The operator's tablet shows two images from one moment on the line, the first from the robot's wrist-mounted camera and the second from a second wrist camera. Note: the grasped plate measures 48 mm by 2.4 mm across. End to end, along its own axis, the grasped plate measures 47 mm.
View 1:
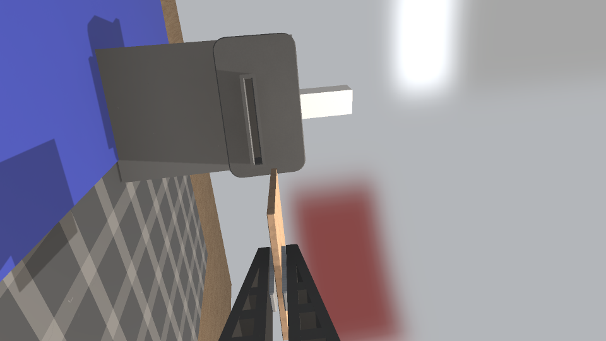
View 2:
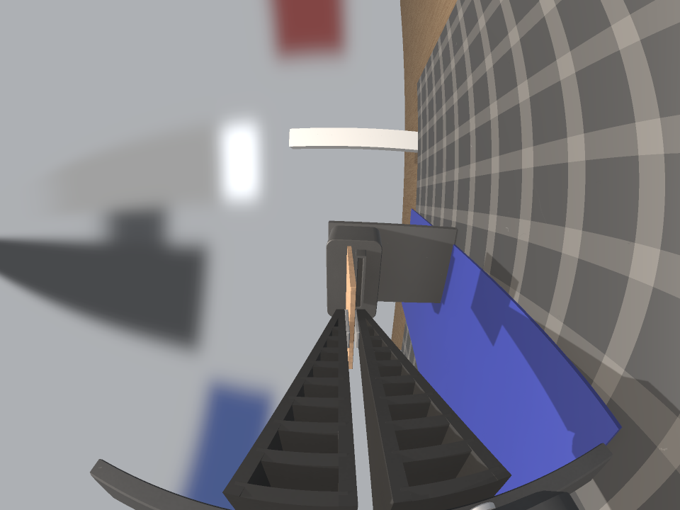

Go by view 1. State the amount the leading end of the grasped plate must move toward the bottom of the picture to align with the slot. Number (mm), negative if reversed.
-37
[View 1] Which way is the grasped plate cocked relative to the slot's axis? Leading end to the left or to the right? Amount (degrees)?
right, 5°
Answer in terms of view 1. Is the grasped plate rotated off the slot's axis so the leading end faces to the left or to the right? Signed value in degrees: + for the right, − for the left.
5
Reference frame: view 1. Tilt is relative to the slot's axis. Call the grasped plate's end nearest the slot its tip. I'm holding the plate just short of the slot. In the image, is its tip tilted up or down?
Up
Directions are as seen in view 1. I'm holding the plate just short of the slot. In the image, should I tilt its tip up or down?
Down
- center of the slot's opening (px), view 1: (253, 122)
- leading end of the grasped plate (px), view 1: (279, 218)
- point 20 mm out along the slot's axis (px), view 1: (253, 126)
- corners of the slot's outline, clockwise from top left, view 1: (244, 79), (251, 78), (261, 163), (254, 164)
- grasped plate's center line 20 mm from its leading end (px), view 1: (279, 240)
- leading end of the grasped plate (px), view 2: (348, 283)
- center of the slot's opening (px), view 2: (359, 284)
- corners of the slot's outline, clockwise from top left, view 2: (358, 258), (363, 258), (360, 307), (355, 306)
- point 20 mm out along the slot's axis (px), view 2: (358, 297)
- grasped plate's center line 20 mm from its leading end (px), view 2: (349, 301)
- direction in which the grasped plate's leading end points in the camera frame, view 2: [0.00, -0.38, 0.92]
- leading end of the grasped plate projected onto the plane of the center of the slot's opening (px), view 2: (352, 244)
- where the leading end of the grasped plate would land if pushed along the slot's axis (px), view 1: (272, 182)
